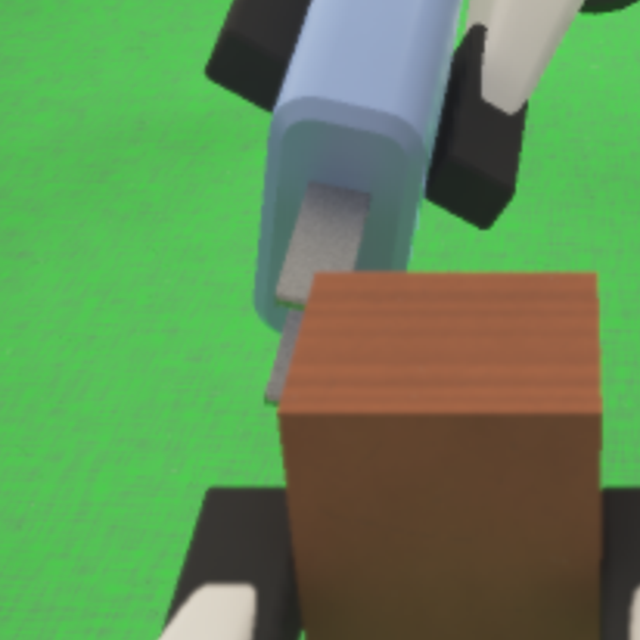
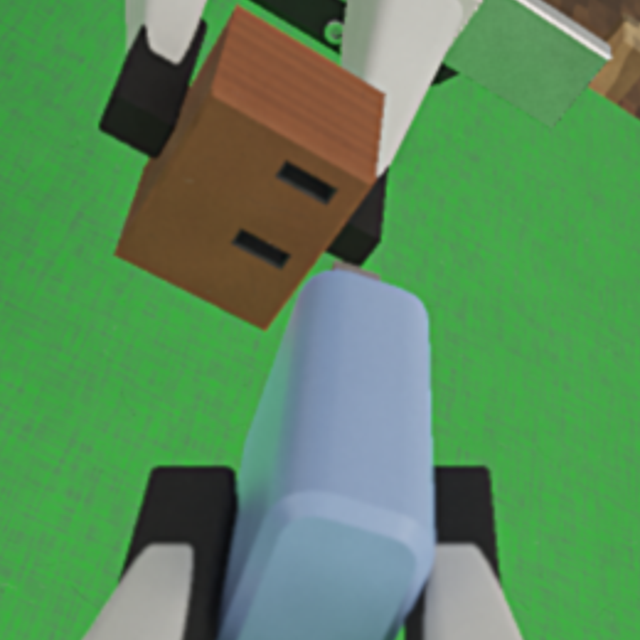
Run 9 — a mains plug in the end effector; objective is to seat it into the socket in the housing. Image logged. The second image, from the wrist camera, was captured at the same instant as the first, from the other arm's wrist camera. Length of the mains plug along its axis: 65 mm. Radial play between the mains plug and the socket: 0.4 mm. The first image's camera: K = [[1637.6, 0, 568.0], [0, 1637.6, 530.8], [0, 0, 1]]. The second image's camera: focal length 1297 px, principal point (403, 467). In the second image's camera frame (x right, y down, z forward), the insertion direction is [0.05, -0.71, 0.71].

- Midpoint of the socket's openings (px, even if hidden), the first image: (411, 384)
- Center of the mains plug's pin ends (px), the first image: (301, 359)
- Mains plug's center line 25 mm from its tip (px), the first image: (343, 206)
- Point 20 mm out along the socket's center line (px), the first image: (427, 280)
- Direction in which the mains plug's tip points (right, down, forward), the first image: [-0.06, 0.72, -0.69]
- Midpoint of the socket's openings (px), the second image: (283, 217)
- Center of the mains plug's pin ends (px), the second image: (340, 311)
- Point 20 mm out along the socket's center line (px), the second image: (265, 309)
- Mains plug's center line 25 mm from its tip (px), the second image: (331, 411)
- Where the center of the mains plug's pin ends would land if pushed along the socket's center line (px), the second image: (345, 270)
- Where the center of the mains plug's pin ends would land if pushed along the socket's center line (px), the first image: (288, 410)

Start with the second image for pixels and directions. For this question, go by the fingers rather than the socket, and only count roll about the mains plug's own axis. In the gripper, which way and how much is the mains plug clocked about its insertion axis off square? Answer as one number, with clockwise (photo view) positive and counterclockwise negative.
20°

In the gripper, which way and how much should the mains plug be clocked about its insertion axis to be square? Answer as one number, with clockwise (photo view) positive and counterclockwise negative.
-20°

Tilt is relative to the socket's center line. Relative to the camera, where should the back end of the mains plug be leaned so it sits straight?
Away from the camera

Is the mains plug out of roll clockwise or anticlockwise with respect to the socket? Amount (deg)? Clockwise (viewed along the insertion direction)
Anticlockwise, 12°

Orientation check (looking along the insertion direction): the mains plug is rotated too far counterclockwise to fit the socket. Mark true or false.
True

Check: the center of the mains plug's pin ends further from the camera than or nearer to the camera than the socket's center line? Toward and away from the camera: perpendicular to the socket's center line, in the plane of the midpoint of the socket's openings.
Further

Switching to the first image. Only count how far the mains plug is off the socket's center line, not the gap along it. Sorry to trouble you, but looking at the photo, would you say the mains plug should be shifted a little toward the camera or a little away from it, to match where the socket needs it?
toward

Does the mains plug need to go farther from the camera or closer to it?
Closer to the camera, by 5.5 mm.

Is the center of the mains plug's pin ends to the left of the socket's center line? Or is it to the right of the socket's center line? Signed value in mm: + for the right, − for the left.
-10.3

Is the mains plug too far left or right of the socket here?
left
